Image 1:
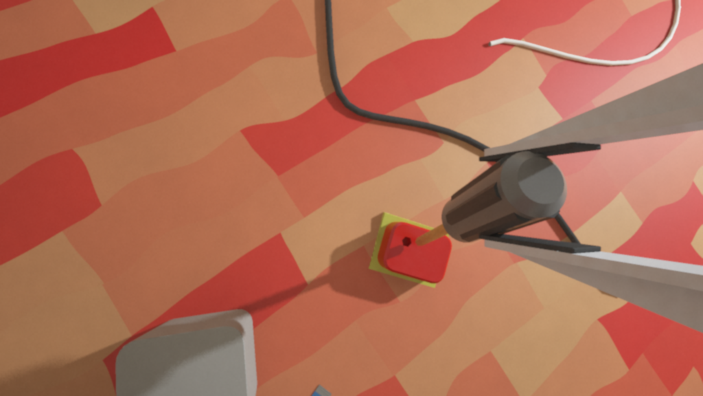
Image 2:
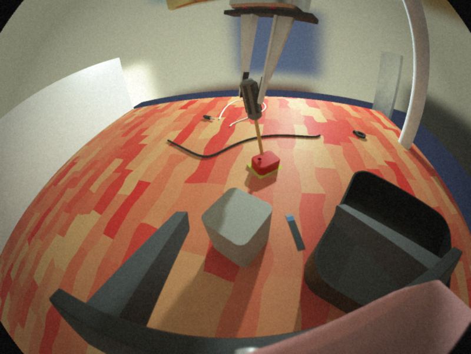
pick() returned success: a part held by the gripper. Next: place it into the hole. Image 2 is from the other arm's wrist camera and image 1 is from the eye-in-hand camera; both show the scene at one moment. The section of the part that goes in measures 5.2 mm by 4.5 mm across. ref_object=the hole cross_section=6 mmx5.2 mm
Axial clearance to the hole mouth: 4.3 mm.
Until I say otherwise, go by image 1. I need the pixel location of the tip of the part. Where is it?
(419, 241)
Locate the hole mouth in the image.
(406, 241)
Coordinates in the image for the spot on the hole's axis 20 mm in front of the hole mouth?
(419, 244)
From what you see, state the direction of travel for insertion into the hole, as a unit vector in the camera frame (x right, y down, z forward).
[-0.17, 0.06, 0.98]
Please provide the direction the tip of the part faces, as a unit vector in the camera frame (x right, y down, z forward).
[-0.10, 0.27, 0.96]
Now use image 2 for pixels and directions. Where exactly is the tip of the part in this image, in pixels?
(262, 154)
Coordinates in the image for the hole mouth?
(259, 158)
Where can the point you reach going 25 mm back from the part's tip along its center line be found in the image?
(259, 140)
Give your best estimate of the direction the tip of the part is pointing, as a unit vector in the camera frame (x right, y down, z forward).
[0.23, 0.72, 0.66]
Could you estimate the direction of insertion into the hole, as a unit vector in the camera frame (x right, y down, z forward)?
[0.03, 0.67, 0.74]
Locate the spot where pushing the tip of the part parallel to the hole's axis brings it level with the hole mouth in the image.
(261, 156)
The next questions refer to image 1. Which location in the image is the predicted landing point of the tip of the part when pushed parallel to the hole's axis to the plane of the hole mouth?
(416, 241)
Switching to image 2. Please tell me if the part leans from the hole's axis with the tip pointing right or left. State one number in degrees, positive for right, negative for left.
12
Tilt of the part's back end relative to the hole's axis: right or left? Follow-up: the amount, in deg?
Left, 12°
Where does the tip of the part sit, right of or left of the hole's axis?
Right
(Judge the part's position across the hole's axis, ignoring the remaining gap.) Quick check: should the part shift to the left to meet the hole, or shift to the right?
It should shift to the left.
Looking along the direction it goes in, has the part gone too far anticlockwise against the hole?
Yes
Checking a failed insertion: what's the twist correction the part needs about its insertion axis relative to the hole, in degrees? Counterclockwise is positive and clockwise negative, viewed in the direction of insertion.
-18°
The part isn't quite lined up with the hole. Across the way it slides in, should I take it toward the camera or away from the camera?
toward
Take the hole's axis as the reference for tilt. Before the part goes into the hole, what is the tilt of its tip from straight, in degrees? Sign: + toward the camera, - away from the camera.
+4°
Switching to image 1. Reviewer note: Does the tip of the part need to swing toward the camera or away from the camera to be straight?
The tip needs to swing 6° toward the camera.
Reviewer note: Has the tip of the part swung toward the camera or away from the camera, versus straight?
The tip has swung 6° away from the camera.
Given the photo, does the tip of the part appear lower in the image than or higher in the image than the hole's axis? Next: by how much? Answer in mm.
Higher, 1.3 mm
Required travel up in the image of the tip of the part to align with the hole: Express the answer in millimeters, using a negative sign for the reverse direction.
-1.3
